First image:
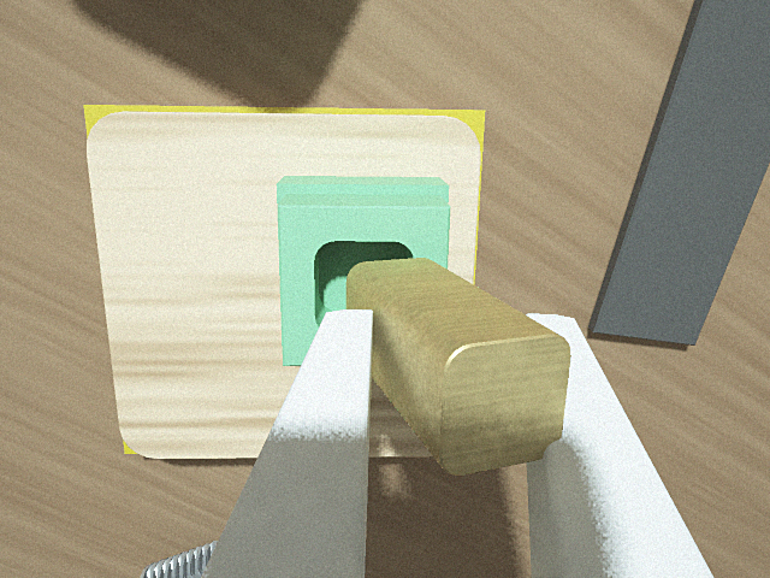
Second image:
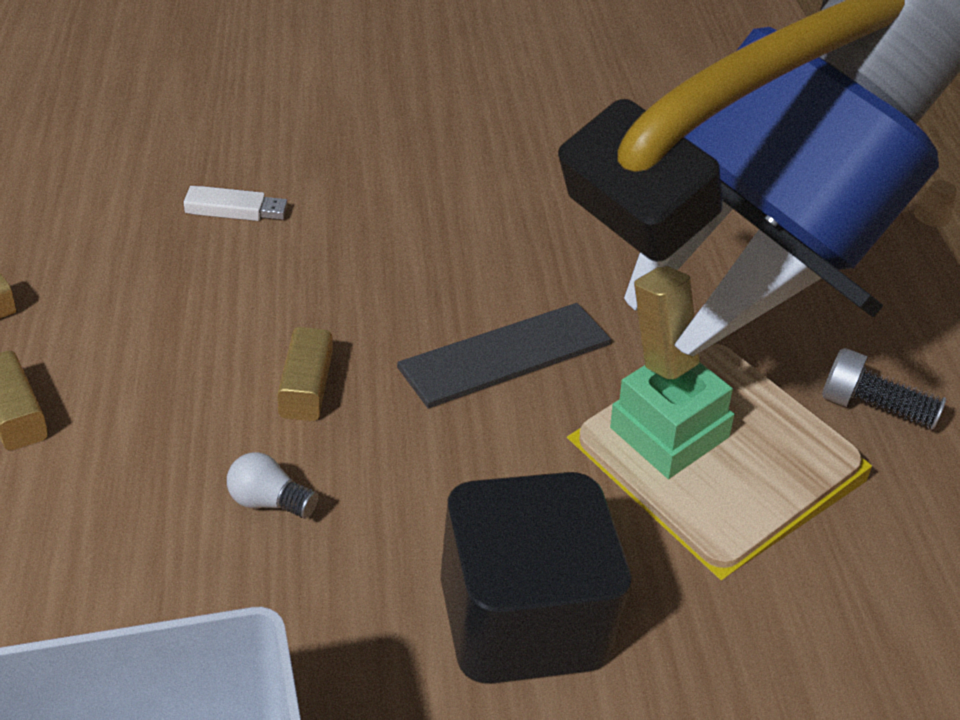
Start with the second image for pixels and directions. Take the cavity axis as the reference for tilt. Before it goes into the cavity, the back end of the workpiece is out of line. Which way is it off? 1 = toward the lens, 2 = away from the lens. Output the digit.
2
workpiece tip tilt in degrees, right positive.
13
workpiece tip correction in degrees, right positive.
-13
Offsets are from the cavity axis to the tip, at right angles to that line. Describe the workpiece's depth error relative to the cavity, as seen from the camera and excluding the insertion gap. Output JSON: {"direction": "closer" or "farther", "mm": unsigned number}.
{"direction": "farther", "mm": 4.1}
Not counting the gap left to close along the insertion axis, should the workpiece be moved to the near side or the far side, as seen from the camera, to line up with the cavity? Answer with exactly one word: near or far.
near
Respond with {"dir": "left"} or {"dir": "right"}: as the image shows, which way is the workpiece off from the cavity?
{"dir": "left"}
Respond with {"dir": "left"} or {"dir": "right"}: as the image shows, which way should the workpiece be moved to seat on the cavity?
{"dir": "right"}
